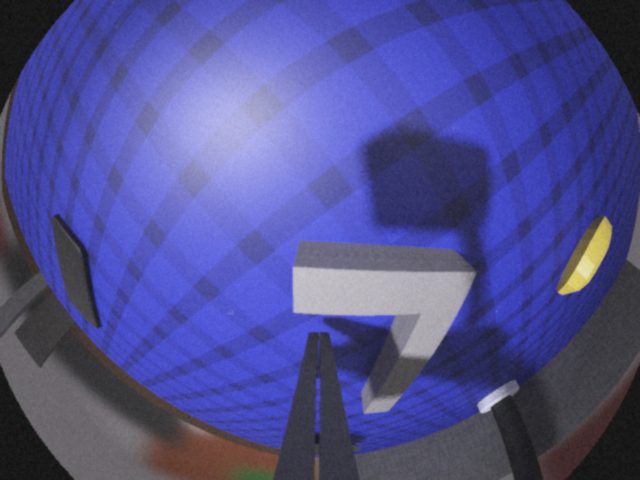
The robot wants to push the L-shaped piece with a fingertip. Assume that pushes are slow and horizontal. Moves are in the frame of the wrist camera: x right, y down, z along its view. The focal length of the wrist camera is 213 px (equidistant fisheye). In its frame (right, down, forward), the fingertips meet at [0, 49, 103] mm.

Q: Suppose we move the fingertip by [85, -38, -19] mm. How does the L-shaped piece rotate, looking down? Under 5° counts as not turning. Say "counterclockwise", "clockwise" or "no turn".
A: clockwise

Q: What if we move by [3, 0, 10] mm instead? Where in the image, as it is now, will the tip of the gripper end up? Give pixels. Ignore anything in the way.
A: [324, 326]
